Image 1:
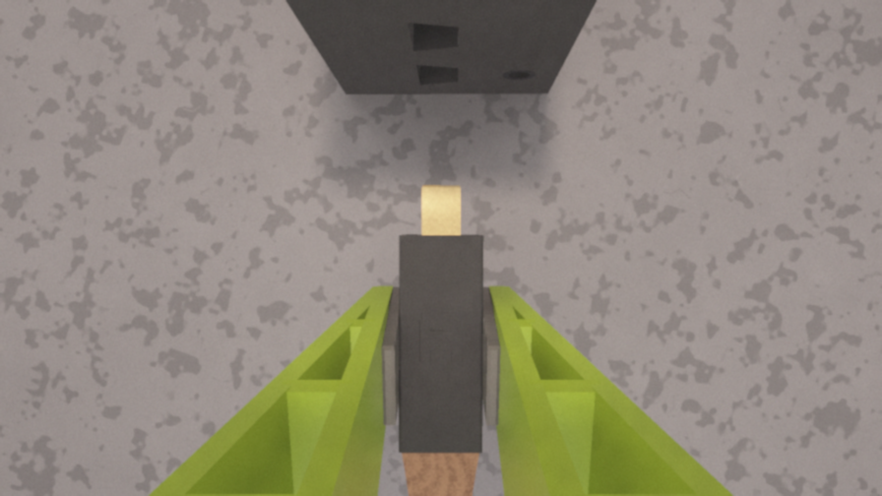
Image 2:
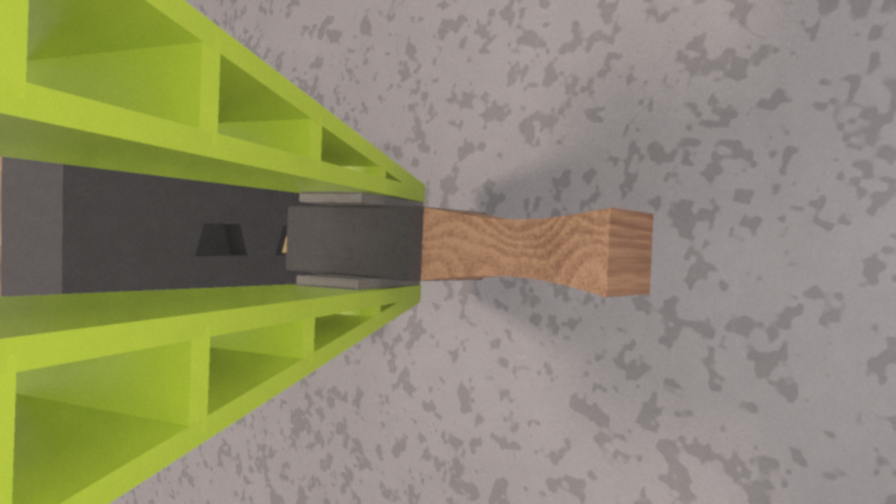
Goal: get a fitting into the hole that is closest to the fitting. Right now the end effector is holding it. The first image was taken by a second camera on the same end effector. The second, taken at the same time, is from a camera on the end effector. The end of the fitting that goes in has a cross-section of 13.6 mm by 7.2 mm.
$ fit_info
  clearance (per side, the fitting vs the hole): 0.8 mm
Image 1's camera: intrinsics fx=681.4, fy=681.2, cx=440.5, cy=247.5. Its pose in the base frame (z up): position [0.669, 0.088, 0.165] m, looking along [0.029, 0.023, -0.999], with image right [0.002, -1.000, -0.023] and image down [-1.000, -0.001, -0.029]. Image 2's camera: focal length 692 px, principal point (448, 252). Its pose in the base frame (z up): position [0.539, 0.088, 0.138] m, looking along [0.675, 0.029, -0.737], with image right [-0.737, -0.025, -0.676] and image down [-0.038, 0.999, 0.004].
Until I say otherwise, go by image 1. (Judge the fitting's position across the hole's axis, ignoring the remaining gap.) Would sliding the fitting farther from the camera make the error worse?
Yes
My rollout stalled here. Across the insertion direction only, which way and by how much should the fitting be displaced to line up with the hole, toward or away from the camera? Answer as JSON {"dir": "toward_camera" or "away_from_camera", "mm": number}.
{"dir": "toward_camera", "mm": 7.4}
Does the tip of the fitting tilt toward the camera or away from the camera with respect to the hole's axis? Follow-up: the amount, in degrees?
toward, 3°
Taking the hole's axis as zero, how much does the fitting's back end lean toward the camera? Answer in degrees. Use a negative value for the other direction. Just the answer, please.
-3
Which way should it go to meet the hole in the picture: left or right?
Left
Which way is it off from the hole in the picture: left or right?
Right
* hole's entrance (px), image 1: (434, 37)
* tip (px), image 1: (441, 187)
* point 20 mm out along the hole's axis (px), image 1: (434, 146)
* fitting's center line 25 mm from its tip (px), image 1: (441, 316)
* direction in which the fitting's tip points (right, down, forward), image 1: [0.00, -1.00, -0.03]
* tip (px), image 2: (303, 238)
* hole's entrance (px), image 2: (222, 239)
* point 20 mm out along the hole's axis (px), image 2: (263, 242)
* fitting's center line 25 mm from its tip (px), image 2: (373, 241)
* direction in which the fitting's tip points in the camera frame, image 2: [-0.77, -0.04, 0.63]
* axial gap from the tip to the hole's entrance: 26.7 mm
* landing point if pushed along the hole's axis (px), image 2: (246, 236)
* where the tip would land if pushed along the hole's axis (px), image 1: (441, 50)
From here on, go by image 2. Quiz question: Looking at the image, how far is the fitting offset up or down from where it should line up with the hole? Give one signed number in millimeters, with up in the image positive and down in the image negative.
+1.4 mm
